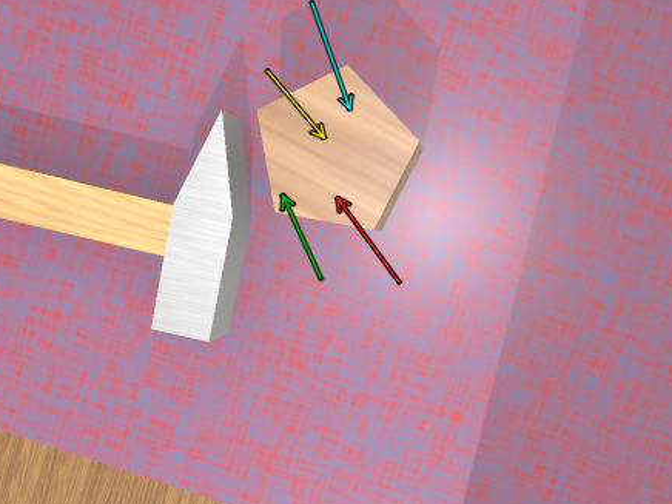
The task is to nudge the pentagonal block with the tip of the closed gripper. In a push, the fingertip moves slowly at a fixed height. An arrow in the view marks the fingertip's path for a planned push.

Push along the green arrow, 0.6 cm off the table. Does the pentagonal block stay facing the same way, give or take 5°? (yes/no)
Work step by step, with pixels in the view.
The push goes from [321, 278] to [282, 195].
In the view, it goes mostly up.
The center of mass is at [341, 156].
The push's line passes left of the center of mass.
Pushing up, left of the center of mass, turns it clockwise.
Answer: no
